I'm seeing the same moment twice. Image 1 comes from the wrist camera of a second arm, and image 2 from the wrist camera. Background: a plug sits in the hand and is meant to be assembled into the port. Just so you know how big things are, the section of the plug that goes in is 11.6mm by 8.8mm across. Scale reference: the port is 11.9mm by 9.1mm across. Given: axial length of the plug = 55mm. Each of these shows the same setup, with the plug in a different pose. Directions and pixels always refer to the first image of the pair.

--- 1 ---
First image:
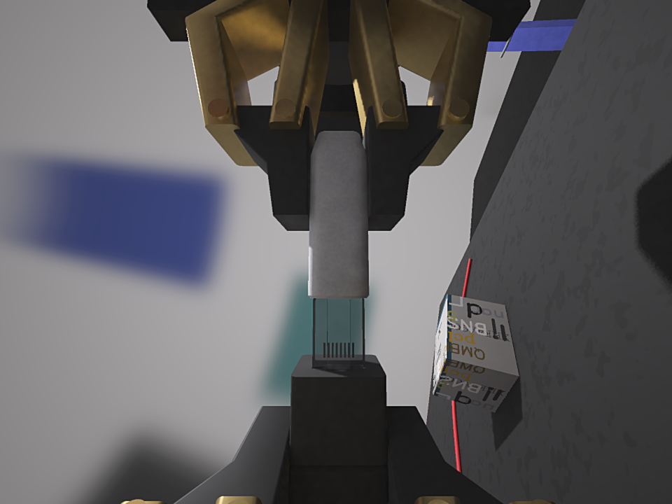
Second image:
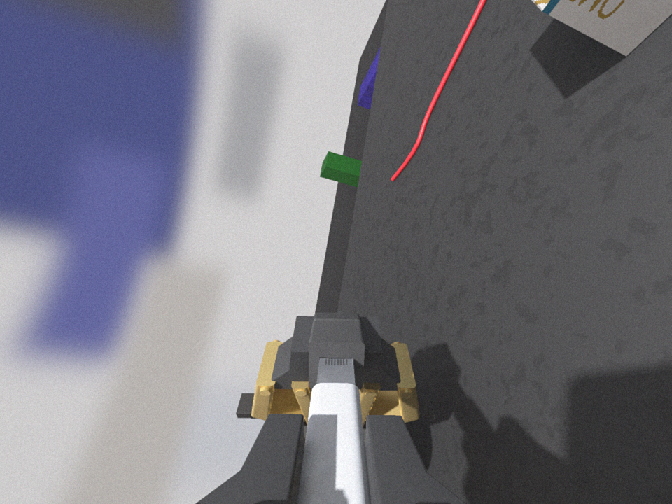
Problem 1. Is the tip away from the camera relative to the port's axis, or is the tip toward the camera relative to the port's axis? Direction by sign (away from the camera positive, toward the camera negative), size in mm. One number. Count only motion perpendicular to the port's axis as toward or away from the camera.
0.0
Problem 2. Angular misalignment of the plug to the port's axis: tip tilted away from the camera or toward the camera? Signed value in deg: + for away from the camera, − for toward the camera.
0
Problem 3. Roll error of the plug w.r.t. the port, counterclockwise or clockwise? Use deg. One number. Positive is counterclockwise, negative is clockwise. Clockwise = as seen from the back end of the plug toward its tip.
0
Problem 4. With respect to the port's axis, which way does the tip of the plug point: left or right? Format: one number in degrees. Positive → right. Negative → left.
0

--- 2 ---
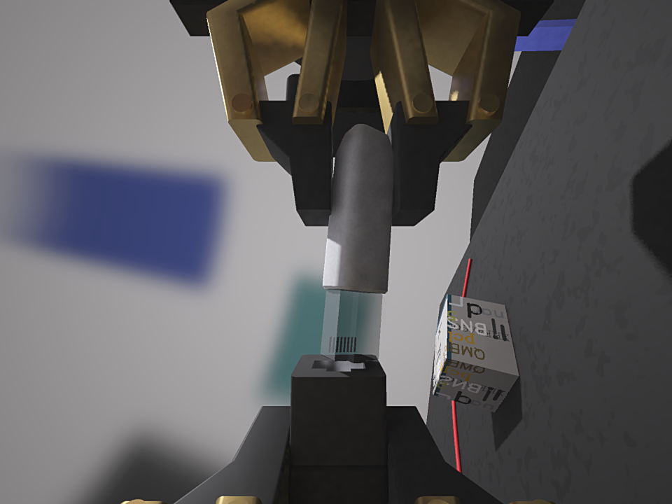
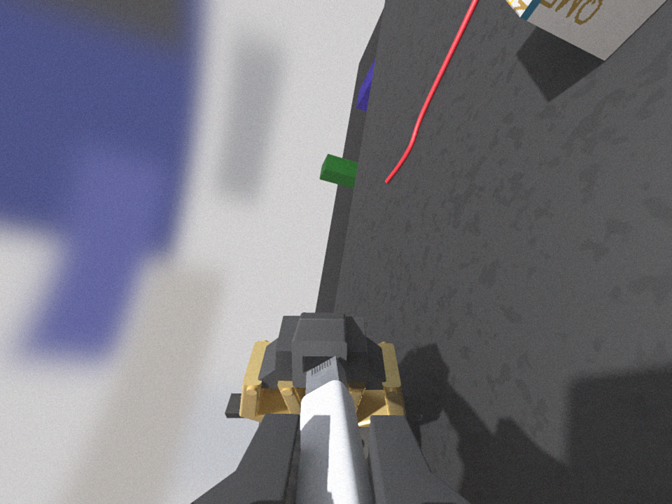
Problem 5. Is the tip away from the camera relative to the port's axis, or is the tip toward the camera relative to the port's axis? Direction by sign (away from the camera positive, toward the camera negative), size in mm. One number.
-1.1
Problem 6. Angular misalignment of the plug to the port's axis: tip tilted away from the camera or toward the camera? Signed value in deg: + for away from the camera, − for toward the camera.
-2
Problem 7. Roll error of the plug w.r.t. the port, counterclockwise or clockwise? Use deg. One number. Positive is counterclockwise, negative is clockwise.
+30
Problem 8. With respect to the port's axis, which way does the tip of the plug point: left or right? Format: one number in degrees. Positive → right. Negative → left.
-5

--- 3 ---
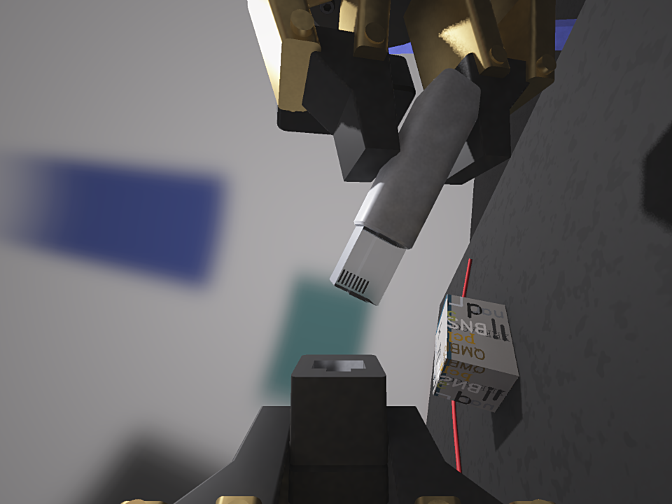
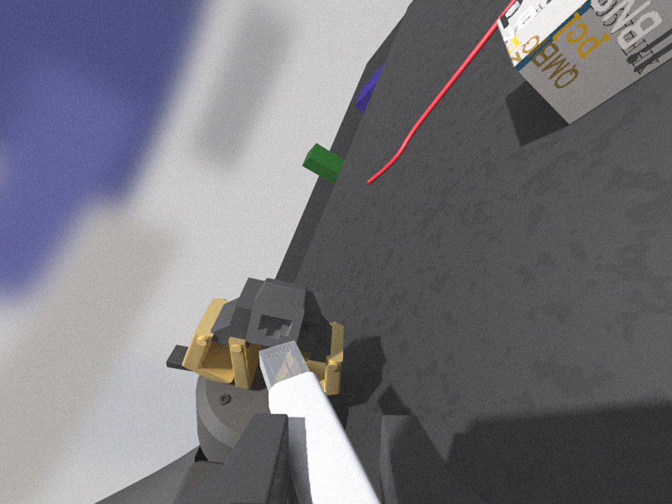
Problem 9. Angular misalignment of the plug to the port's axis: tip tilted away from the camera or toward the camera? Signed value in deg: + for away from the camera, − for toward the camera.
+7
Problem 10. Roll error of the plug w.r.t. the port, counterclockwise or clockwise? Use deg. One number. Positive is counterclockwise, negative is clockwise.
+14
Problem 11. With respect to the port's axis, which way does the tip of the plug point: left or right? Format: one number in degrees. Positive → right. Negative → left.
-27

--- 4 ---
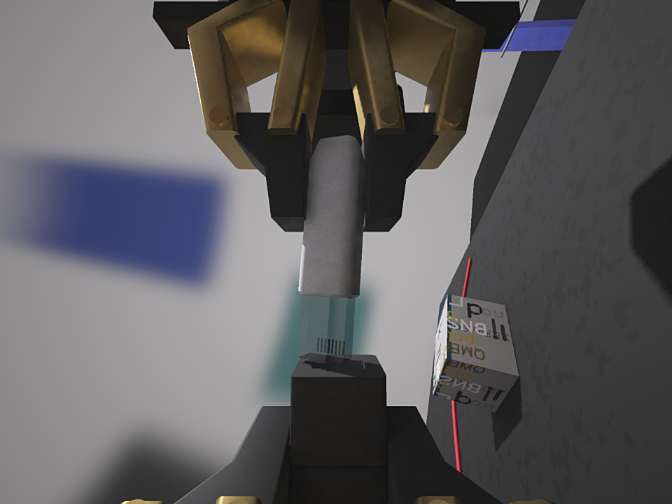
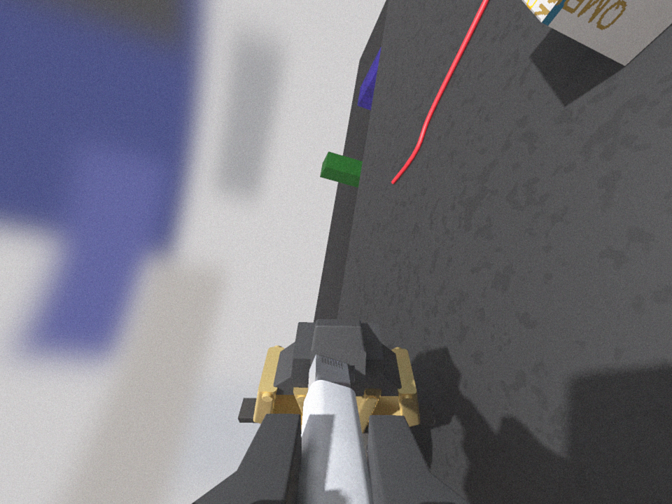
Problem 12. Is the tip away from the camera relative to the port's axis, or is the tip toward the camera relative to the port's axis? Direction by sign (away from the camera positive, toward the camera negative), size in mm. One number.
+3.2
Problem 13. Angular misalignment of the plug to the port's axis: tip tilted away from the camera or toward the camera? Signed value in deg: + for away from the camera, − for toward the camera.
0
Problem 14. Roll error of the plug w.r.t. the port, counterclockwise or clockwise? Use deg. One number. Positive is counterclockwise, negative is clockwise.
-21
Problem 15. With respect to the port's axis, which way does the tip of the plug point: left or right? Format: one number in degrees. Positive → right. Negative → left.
-4

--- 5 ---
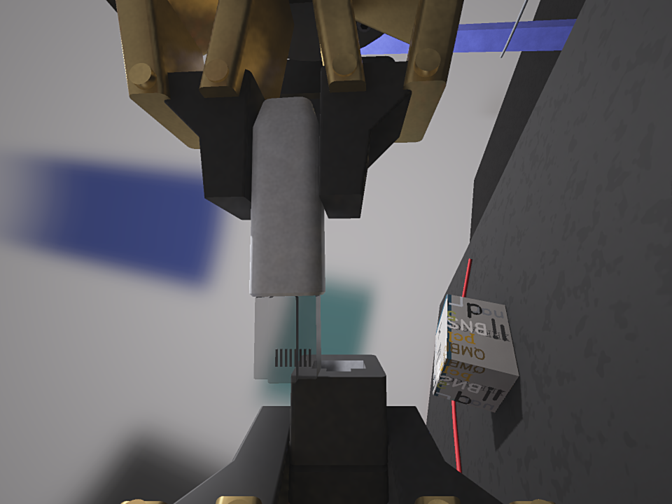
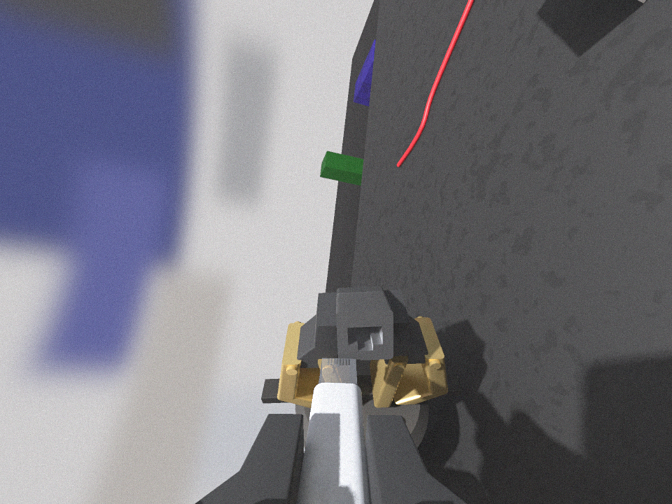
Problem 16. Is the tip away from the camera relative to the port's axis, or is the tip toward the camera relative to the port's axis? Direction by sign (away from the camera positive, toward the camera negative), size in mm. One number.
-10.0
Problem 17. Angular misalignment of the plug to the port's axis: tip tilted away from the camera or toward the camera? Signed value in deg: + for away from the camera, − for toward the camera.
0
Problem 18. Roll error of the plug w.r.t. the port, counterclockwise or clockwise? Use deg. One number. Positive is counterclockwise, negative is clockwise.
-3
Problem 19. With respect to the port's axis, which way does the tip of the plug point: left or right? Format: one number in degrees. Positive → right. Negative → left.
+1

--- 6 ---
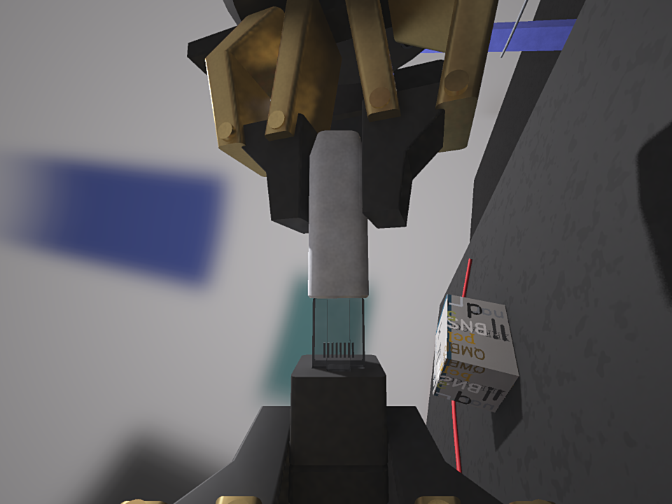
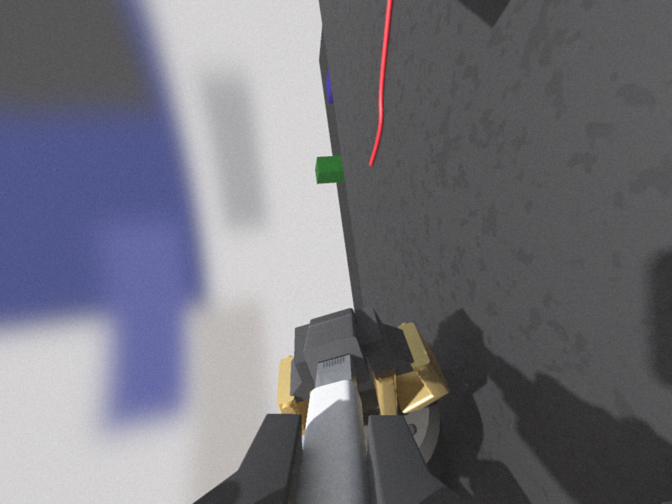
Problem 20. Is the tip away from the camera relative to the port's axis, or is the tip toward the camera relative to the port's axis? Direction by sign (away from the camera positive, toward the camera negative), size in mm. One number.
-0.1
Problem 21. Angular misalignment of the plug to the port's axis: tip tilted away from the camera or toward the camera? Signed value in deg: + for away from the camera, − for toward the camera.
0
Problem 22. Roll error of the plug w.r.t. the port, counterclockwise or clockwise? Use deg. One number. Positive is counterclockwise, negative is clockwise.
0
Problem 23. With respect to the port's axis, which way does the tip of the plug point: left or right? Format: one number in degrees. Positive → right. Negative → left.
0
